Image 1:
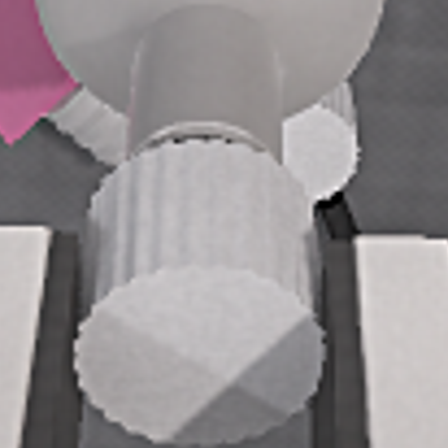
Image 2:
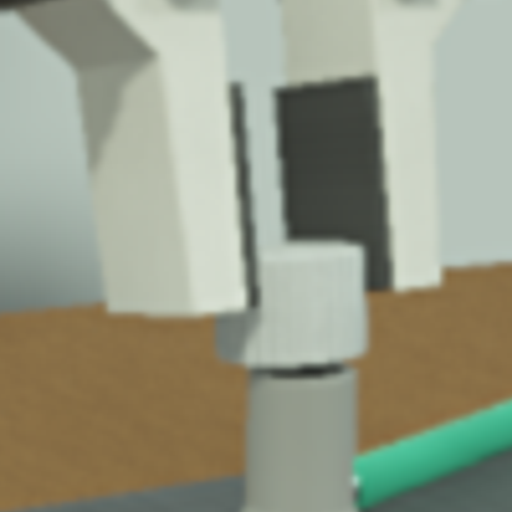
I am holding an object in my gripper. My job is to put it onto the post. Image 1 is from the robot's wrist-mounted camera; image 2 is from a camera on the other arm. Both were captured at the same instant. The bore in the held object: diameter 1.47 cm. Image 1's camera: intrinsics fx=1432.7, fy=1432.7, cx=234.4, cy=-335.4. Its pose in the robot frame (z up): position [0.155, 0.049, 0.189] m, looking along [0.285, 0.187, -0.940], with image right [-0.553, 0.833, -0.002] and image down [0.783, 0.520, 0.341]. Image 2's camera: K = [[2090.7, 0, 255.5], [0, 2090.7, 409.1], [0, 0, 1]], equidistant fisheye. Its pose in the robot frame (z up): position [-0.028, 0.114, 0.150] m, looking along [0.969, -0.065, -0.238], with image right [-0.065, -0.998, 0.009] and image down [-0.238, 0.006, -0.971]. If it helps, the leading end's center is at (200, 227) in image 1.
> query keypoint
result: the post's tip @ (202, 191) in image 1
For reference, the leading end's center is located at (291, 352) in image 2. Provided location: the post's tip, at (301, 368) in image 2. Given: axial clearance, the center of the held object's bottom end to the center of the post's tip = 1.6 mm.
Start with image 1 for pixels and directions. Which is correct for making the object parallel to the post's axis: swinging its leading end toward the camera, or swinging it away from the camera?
away

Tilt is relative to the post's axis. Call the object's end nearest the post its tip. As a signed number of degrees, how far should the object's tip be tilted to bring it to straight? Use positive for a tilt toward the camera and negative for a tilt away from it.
-4°

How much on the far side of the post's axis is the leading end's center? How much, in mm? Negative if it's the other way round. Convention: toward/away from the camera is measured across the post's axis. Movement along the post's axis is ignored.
2

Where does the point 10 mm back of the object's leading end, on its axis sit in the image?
(200, 329)

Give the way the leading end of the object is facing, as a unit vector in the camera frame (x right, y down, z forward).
[-0.02, -0.41, 0.91]

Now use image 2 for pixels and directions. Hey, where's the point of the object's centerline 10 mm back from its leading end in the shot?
(288, 273)

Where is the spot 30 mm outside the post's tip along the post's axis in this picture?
(305, 128)

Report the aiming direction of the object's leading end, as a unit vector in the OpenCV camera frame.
[0.05, 0.98, 0.19]

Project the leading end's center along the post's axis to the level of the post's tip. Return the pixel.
(291, 365)

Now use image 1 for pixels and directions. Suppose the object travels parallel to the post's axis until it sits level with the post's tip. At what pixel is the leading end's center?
(201, 213)
